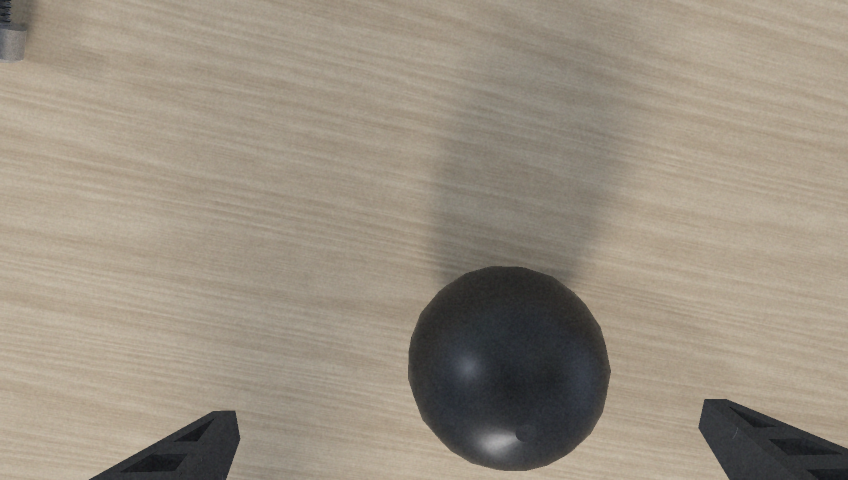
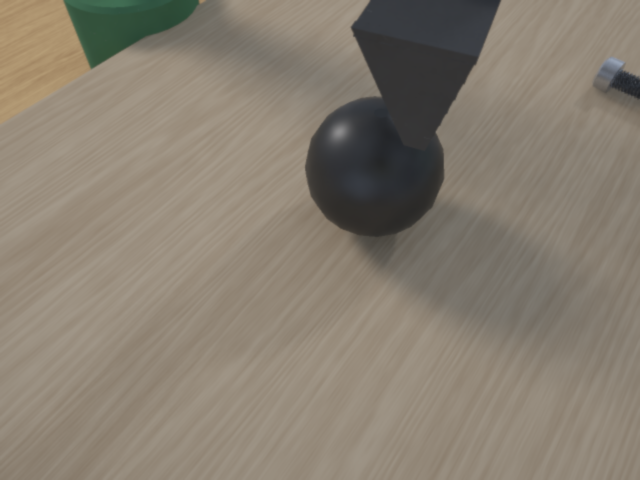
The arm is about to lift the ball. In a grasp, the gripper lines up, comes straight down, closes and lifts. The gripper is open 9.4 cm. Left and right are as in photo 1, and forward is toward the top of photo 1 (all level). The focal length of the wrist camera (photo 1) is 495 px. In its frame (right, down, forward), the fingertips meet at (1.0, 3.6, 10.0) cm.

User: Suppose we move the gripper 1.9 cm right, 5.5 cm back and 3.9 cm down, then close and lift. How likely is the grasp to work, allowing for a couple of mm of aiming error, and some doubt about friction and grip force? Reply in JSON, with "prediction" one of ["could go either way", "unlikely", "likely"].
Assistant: {"prediction": "unlikely"}
